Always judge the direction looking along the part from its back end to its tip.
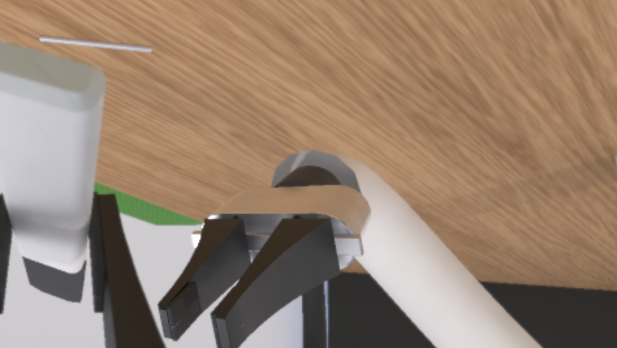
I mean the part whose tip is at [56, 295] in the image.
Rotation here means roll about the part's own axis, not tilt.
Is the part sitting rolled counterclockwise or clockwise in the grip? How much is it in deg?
Clockwise, 20 deg
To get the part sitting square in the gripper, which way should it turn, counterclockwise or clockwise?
Counterclockwise
